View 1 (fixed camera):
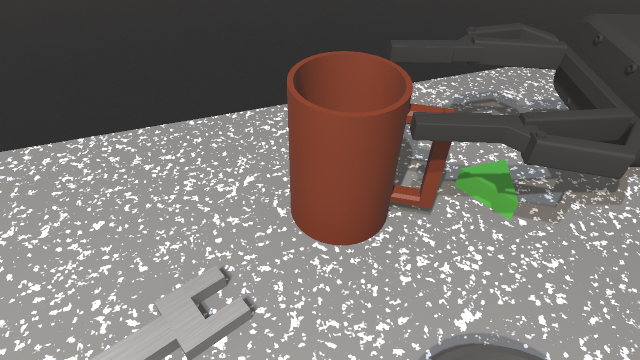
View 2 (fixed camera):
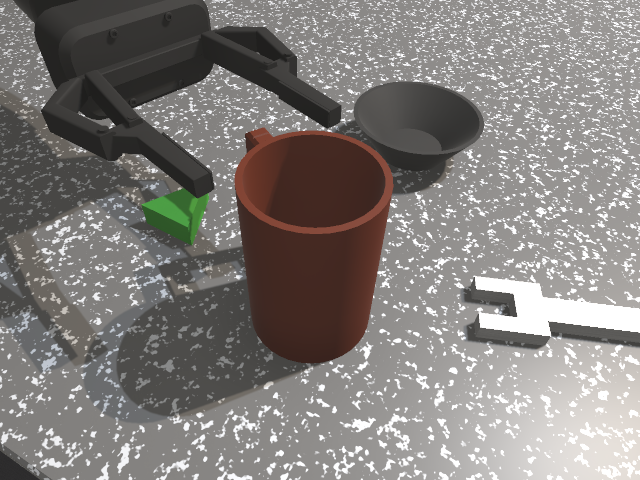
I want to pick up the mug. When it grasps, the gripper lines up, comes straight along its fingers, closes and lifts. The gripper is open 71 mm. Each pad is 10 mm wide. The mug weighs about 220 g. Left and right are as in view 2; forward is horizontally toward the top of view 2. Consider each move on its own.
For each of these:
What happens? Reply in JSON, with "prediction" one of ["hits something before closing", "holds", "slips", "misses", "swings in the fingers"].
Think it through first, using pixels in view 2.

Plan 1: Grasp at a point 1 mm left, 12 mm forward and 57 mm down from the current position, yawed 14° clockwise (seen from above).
Open fingertips: (220, 236) and (330, 196)
Their height above the table: 47 mm
Way in: clear.
The fingers overlap it by 24 mm from their tips.
Width at the pads: 11 mm
Once gripped, the pads press on it head-on.
Weight: about 220 g
Center of mass: (305, 252)
The pads can hold that.
Answer: {"prediction": "holds"}

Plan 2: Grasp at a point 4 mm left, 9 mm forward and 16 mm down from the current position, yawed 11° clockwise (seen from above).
Open fingertips: (204, 185) and (326, 141)
Their height above the table: 88 mm
Way in: clear.
The fingers overlap it by 25 mm from their tips.
Width at the pads: 12 mm
Once gripped, the pads press on it head-on.
Weight: about 220 g
Center of mass: (305, 252)
The pads can hold that.
Answer: {"prediction": "holds"}

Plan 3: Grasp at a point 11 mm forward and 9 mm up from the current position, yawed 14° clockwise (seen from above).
Open fingertips: (206, 138) and (339, 100)
Their height above the table: 113 mm
Way in: clear.
Between the pads: nothing. They close 15 mm to the side of it.
Answer: {"prediction": "misses"}

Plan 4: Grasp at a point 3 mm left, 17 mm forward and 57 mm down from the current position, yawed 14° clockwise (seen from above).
Open fingertips: (218, 230) and (326, 191)
Their height above the table: 46 mm
Way in: clear.
The fingers overlap it by 19 mm from their tips.
Width at the pads: 11 mm
Once gripped, the pads press on it head-on.
Weight: about 220 g
Center of mass: (305, 252)
The pads can hold that.
Answer: {"prediction": "holds"}

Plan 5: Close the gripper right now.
Open fingertips: (213, 180) and (327, 120)
Their height above the table: 104 mm
Way in: clear.
The fingers overlap it by 7 mm from their tips.
They meet a corner or a slope.
That's too steep for friction to hold.
Answer: {"prediction": "slips"}
